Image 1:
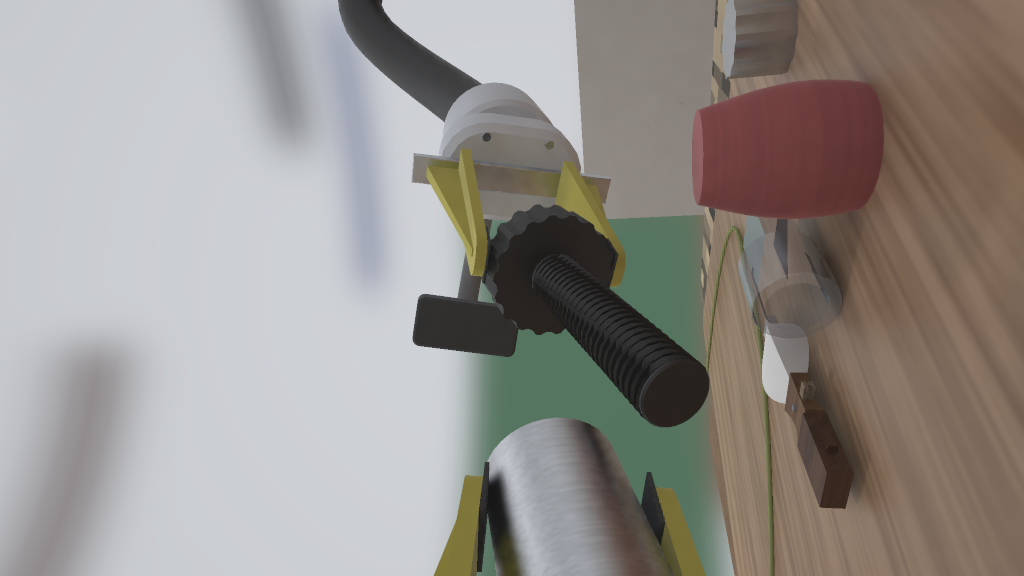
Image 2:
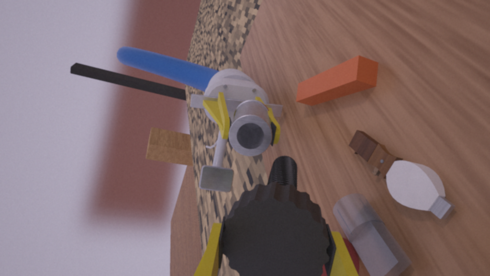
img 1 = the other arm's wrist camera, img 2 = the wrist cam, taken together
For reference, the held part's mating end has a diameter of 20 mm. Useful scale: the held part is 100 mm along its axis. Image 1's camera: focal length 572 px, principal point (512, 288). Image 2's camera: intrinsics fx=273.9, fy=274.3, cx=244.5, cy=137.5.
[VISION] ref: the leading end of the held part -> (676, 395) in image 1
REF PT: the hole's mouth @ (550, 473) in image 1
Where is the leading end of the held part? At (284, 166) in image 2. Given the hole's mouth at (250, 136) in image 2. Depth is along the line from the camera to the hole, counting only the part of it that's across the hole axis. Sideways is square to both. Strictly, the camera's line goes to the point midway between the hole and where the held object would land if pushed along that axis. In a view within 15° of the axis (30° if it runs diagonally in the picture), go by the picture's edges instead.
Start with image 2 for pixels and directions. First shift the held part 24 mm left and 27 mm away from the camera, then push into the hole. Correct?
No. That move goes the wrong way. Tilt the held part's back end 8° right and 3° away from the camera, pivoting on its leading end. Move the held part 24 mm left and 27 mm toward the camera. Then slide it straight in.
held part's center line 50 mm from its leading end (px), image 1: (592, 313)
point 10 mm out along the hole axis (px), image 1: (542, 447)
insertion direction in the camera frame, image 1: [0.15, 0.39, -0.91]
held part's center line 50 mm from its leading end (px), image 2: (280, 195)
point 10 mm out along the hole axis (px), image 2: (250, 140)
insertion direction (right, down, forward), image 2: [0.05, -0.30, 0.95]
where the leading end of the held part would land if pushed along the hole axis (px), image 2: (284, 166)
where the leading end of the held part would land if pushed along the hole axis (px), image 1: (679, 399)
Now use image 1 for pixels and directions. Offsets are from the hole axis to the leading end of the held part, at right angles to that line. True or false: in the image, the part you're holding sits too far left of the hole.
False
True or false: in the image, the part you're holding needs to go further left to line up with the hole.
True
